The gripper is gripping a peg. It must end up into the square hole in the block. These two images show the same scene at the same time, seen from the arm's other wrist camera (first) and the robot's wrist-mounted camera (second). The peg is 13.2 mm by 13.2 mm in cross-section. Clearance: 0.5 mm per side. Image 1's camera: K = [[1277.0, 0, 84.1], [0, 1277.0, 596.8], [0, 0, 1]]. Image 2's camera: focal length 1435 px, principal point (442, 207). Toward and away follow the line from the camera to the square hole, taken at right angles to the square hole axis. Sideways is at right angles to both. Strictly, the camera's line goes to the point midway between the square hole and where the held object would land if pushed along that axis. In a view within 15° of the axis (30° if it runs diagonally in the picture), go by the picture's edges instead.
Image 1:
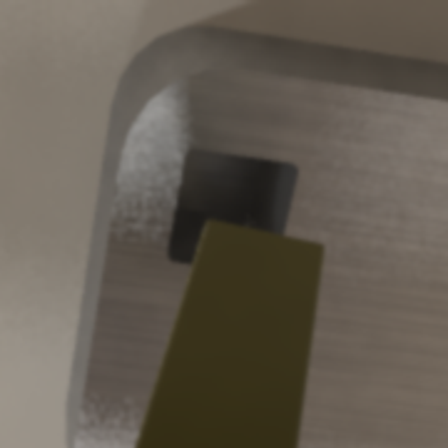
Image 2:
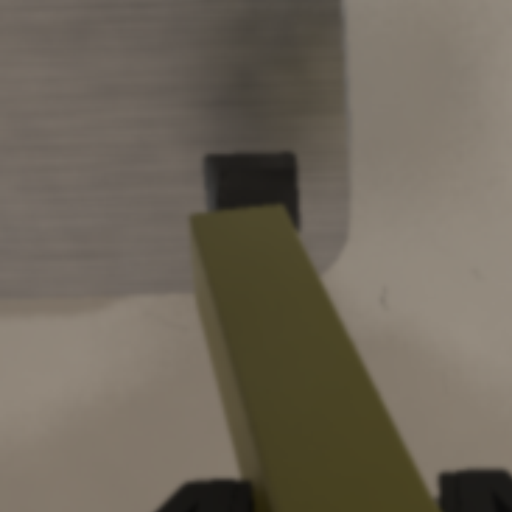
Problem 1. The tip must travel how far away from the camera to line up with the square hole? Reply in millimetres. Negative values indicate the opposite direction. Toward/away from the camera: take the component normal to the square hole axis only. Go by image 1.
-1.4
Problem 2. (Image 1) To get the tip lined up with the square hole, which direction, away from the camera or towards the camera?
Towards
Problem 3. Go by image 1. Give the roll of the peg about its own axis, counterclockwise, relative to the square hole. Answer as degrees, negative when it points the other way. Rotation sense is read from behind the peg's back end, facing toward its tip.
0
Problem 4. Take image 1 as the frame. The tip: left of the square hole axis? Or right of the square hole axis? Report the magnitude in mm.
Left, 0.7 mm
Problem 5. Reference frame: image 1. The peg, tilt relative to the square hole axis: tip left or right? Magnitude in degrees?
Right, 14 degrees
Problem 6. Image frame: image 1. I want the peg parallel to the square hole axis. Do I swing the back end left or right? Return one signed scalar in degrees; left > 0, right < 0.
-14
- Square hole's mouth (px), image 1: (231, 213)
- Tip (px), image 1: (253, 285)
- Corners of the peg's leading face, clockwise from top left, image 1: (206, 217), (327, 243), (297, 350), (184, 325)
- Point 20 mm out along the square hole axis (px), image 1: (252, 265)
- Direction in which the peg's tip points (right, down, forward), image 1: [0.20, -0.62, 0.76]
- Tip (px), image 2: (239, 253)
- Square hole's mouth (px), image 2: (252, 195)
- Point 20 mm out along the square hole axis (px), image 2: (242, 255)
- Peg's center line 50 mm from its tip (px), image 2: (294, 401)
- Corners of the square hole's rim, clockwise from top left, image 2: (201, 154), (296, 151), (301, 235), (209, 238)
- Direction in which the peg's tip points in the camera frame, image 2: [-0.25, -0.28, 0.93]
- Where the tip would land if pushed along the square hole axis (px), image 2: (250, 186)
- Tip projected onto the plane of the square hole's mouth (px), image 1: (230, 225)
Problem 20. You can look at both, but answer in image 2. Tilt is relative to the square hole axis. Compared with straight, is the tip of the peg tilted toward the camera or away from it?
The tip is tilted 11° away from the camera.
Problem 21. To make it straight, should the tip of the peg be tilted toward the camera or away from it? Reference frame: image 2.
The tip should be tilted 11° toward the camera.
